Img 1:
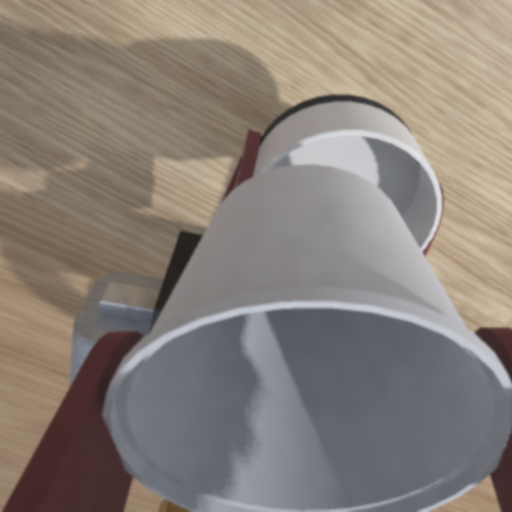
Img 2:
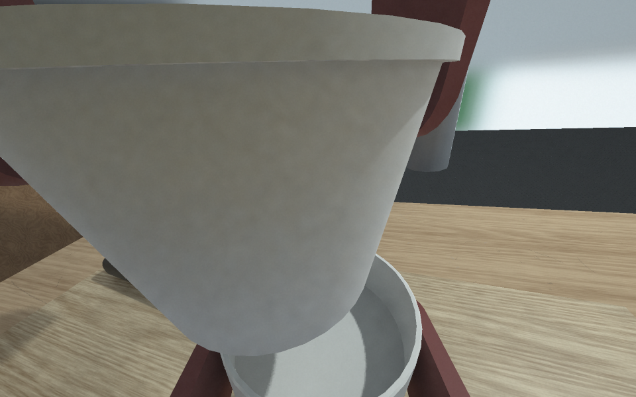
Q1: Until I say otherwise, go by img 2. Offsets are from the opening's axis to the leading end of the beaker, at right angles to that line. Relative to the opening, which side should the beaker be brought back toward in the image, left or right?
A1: Right
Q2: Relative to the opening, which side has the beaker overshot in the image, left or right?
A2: Left
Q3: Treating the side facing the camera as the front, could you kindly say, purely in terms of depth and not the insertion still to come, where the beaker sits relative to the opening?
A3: Behind it
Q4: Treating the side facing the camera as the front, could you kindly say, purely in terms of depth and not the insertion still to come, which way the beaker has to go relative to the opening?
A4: Toward the front
